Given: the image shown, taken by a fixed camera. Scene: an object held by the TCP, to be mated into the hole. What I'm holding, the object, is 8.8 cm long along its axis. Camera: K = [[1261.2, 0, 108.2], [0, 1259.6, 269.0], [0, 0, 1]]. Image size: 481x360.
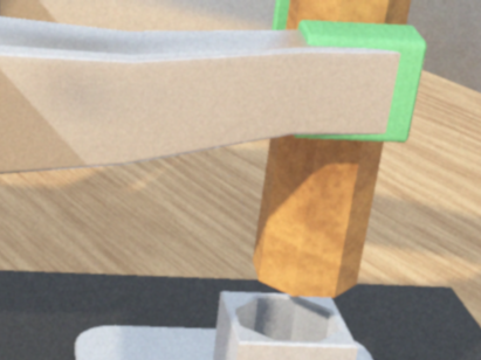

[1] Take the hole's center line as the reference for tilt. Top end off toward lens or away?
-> toward
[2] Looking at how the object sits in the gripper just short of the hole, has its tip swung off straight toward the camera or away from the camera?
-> Its tip has swung 5° away from the camera.
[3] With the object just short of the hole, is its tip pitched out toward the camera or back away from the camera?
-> Back away from the camera
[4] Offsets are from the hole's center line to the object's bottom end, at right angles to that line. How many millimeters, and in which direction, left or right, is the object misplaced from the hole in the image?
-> 2.1 mm, right
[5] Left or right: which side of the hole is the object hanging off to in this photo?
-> right
